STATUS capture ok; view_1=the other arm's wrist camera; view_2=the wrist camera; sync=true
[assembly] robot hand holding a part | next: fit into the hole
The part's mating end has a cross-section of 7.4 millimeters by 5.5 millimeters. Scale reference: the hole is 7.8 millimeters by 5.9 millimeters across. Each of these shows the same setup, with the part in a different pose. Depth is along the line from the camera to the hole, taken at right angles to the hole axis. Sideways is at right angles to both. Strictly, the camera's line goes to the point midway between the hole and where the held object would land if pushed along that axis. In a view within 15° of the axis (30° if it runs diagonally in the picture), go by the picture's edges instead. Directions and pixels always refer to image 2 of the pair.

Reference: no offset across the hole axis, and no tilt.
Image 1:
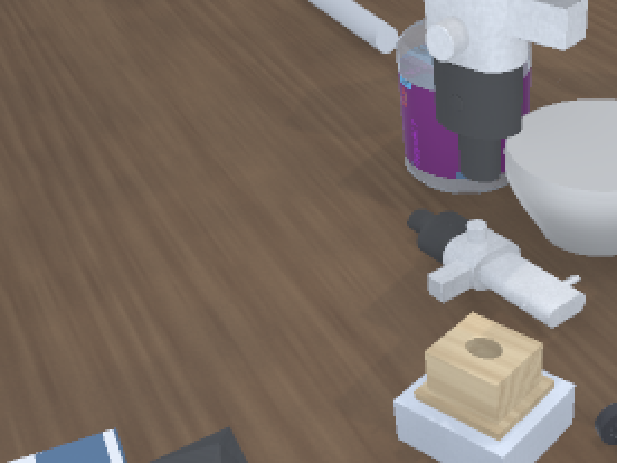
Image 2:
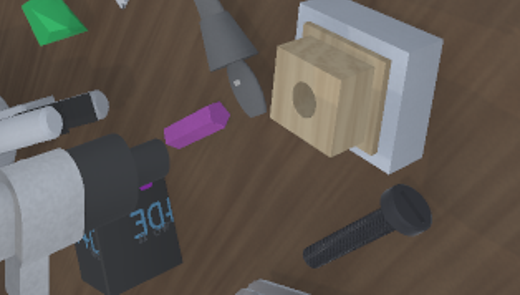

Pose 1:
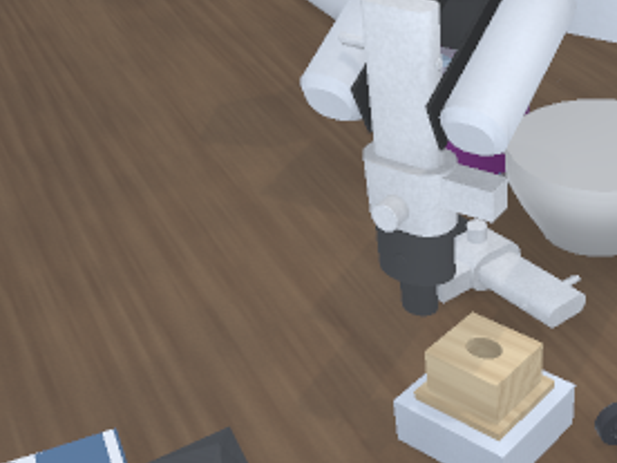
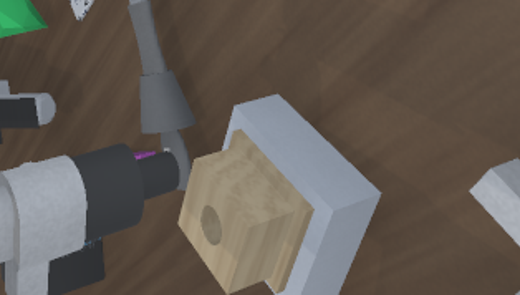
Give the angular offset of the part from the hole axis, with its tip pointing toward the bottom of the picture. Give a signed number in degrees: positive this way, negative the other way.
-0.7
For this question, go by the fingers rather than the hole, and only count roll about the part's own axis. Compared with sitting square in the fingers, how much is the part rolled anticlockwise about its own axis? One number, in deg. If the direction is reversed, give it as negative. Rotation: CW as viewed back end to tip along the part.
-2.6
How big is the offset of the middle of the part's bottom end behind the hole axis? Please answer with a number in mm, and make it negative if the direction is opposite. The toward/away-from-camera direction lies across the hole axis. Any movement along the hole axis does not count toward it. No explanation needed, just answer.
-7.0
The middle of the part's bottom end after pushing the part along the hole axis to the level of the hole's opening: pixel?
[206, 159]
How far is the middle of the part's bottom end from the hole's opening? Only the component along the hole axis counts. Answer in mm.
7.7 mm

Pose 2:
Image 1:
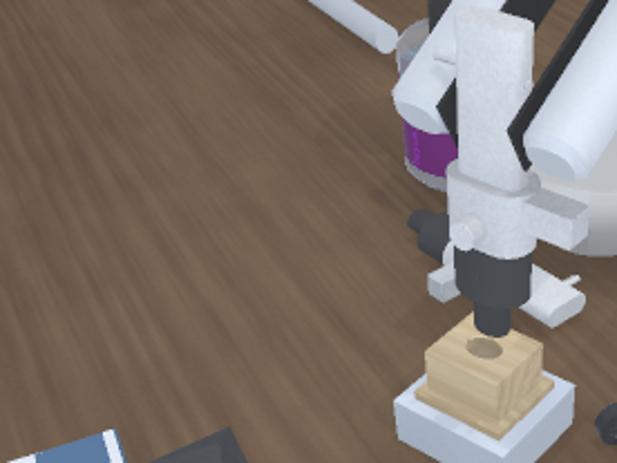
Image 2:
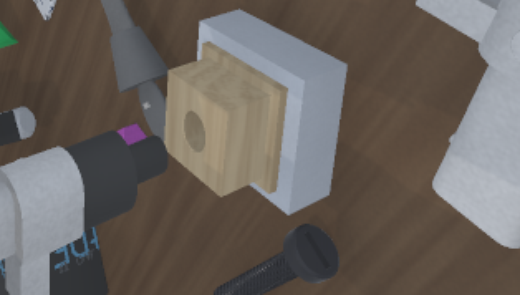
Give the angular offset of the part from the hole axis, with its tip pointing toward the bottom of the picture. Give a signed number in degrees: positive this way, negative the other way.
-1.0
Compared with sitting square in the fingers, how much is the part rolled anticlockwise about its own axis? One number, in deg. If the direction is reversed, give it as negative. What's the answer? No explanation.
0.0
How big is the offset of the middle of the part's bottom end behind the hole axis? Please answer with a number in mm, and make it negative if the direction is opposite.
2.9
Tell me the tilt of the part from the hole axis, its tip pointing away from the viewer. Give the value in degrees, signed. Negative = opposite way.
0.3
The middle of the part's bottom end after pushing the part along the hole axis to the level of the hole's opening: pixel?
[188, 142]
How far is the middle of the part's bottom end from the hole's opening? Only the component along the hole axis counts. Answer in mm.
7.0 mm

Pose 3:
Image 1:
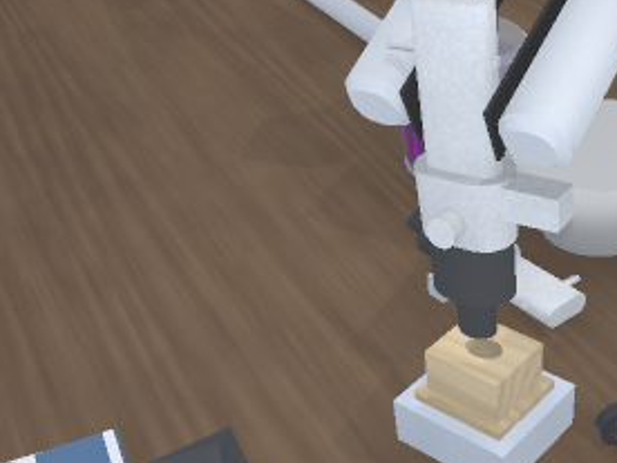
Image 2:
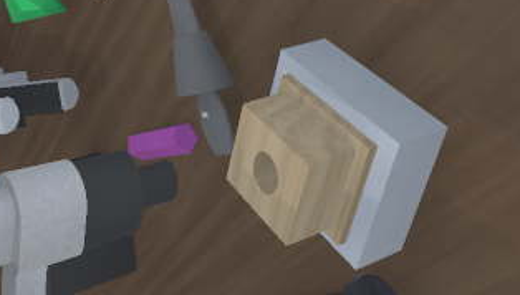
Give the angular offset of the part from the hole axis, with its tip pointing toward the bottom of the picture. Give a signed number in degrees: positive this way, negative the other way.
2.0
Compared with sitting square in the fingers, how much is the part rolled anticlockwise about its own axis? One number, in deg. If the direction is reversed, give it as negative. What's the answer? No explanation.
0.0
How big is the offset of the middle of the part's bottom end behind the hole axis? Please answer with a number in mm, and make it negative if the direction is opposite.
9.6
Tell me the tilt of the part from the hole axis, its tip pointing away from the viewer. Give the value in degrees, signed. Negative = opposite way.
2.1
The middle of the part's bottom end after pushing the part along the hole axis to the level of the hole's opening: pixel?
[225, 161]
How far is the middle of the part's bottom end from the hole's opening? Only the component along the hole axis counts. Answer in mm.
12.6 mm
